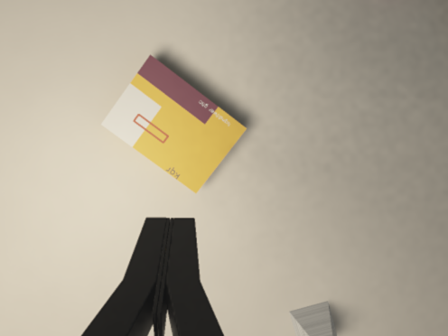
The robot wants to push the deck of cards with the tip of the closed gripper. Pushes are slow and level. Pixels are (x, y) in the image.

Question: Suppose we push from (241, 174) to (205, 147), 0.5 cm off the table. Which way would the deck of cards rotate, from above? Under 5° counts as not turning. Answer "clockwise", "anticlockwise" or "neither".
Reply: neither
